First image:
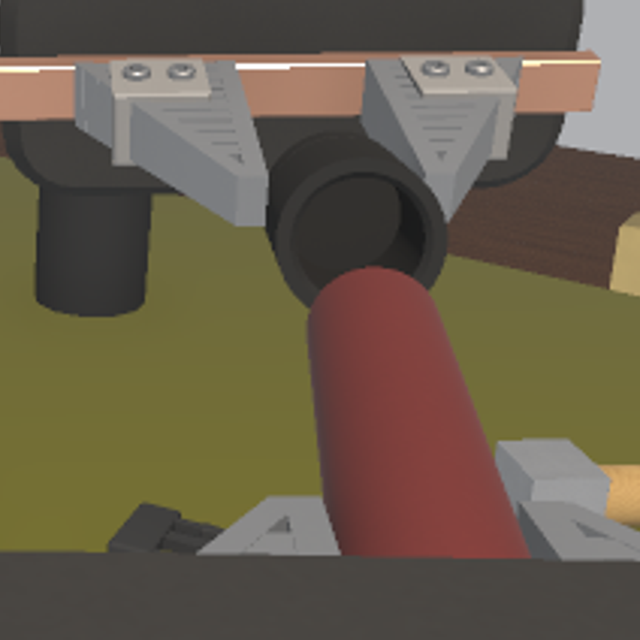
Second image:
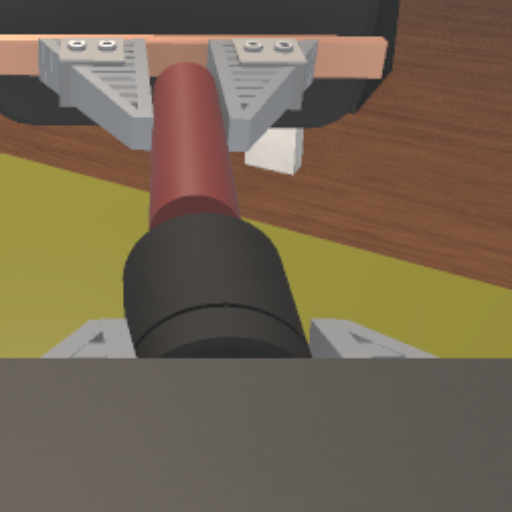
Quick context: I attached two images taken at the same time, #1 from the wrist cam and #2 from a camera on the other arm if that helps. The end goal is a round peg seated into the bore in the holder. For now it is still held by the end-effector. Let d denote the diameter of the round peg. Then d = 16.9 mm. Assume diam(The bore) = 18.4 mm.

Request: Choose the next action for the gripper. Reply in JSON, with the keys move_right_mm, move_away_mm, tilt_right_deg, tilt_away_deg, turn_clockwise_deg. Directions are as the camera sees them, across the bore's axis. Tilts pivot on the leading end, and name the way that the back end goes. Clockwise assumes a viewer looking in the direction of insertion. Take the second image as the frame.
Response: {"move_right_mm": -0.1, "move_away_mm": -6.8, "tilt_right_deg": -3, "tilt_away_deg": -6, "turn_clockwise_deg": 0}
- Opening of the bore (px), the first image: (361, 242)
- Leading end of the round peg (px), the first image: (373, 330)
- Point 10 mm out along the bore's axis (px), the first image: (373, 259)
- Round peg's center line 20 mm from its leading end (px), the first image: (389, 400)
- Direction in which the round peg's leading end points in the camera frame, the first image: [0.08, -0.29, 0.95]
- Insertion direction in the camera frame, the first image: [0.01, -0.19, 0.98]
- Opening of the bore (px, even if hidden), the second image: (202, 278)
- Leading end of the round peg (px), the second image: (195, 237)
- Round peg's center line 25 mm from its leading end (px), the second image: (191, 177)
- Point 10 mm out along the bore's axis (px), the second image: (195, 240)
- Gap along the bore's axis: 20 mm
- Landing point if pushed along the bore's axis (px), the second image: (208, 312)
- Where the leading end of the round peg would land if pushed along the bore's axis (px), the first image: (349, 287)
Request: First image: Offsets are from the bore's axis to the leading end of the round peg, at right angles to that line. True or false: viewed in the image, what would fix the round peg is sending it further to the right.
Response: True
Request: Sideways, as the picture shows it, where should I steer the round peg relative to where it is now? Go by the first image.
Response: Further right
